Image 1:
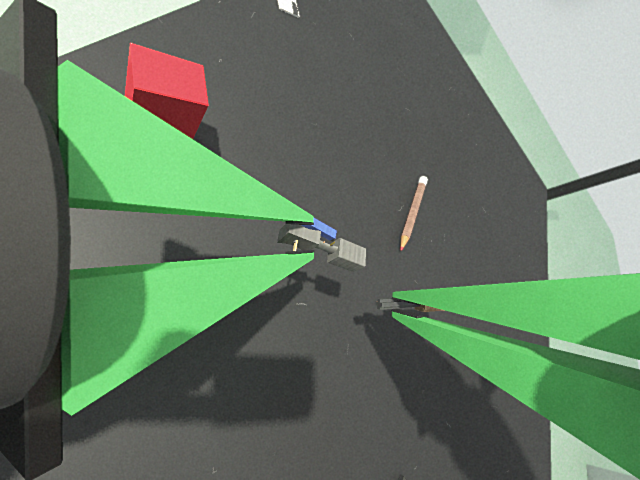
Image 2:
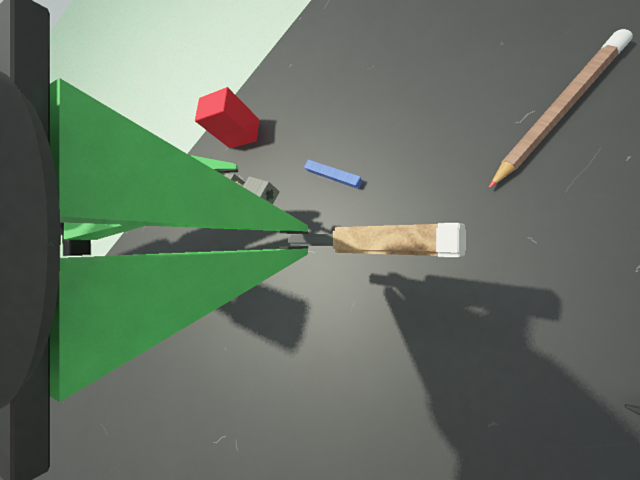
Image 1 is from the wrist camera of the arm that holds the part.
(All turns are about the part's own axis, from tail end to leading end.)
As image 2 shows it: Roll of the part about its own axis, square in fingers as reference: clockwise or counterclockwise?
clockwise
